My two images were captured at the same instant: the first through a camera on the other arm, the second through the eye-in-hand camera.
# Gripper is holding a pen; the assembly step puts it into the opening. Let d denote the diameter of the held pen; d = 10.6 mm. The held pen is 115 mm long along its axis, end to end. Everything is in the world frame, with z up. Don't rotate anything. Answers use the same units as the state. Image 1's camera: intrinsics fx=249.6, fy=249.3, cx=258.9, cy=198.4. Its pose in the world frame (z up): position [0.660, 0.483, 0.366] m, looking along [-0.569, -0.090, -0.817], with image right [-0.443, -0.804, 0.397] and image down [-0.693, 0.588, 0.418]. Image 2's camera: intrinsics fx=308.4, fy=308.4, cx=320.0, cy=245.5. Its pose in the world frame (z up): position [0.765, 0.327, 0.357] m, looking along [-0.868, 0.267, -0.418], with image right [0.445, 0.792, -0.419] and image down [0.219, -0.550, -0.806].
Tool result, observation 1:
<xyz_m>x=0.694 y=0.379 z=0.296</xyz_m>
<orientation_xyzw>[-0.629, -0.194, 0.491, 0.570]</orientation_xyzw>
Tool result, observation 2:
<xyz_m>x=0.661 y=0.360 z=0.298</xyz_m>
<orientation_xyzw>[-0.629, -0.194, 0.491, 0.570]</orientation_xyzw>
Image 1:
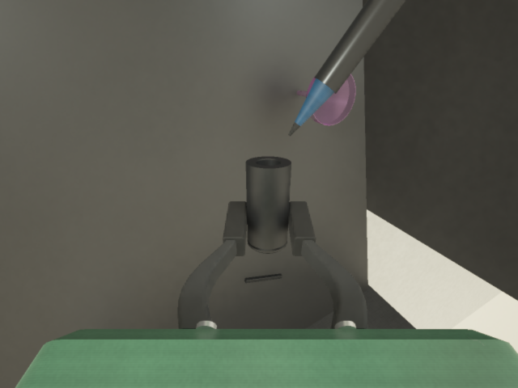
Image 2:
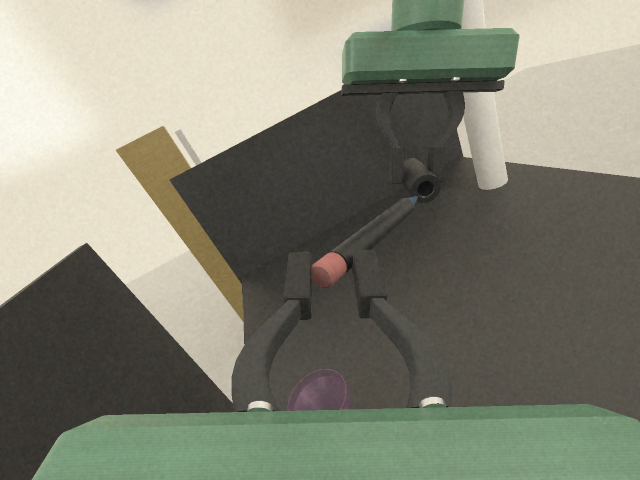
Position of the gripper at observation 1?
x=0.694 y=0.379 z=0.296
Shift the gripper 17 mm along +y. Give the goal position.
x=0.661 y=0.377 z=0.298
